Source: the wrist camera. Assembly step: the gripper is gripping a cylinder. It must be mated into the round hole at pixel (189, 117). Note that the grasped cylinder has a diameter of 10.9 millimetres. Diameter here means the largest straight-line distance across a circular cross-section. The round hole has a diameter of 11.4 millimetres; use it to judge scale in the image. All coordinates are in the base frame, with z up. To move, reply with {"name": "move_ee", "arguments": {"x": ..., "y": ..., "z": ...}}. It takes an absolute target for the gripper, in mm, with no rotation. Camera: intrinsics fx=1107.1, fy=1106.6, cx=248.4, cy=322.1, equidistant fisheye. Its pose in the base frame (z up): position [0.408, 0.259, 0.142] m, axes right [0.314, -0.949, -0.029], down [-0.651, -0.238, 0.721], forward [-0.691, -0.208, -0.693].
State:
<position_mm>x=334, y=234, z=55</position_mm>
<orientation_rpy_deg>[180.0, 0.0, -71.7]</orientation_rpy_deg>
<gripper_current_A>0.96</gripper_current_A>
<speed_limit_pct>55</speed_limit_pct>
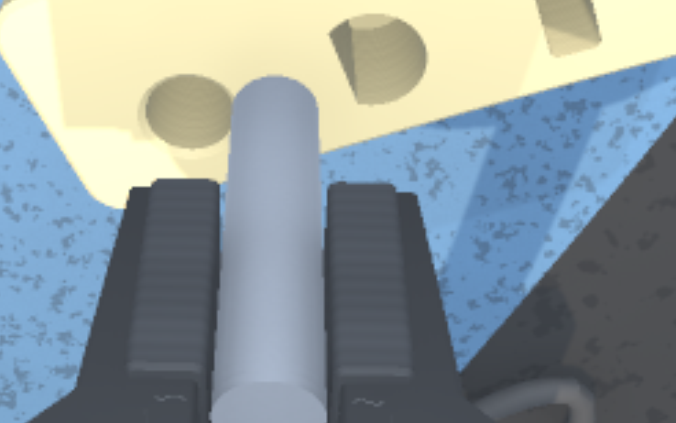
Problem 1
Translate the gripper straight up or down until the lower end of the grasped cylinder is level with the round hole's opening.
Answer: {"name": "move_ee", "arguments": {"x": 334, "y": 234, "z": 55}}
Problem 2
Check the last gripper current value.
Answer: 0.96 A
